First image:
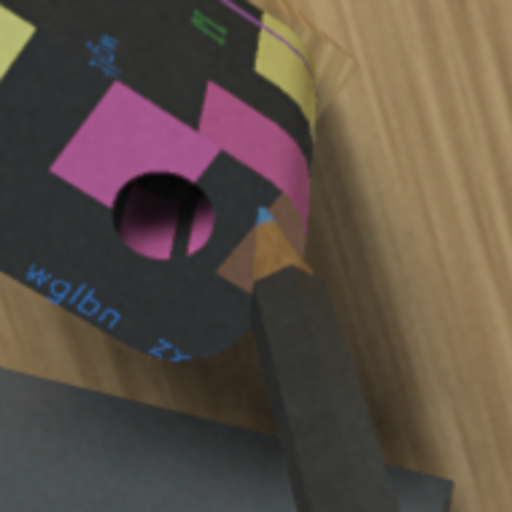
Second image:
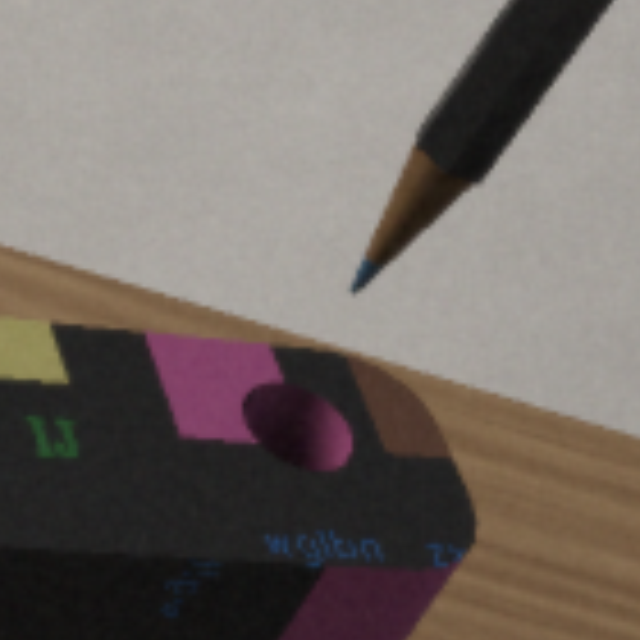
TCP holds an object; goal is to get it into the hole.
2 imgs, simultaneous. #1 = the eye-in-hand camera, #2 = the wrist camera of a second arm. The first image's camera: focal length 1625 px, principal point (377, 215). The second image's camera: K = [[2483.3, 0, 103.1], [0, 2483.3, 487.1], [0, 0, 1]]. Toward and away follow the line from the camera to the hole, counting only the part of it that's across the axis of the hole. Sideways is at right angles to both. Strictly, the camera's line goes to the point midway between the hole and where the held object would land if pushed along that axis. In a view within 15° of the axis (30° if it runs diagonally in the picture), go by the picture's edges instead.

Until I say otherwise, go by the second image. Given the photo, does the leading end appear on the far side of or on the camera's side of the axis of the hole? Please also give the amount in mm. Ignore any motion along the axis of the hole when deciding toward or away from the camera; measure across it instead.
Far side, 13.6 mm

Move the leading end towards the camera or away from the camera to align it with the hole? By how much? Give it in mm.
Towards, 13.6 mm

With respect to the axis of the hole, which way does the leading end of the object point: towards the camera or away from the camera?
Towards

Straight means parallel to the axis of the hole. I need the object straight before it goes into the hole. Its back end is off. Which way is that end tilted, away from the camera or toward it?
Away from the camera.

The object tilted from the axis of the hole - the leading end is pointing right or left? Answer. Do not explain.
Left

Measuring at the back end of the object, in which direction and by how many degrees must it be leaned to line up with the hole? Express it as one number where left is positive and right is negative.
+4°
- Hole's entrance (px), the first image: (162, 215)
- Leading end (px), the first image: (262, 210)
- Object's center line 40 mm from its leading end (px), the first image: (325, 433)
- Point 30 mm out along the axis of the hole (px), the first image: (129, 363)
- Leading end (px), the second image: (352, 292)
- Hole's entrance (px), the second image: (297, 426)
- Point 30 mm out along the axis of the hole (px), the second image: (428, 208)
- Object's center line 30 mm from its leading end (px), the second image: (518, 59)
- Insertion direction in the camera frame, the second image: [-0.36, 0.66, 0.66]
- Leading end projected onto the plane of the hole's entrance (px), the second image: (320, 347)
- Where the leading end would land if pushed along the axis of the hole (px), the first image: (266, 175)

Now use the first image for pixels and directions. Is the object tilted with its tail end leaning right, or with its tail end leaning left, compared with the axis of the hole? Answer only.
Right

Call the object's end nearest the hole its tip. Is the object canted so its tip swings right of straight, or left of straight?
Left
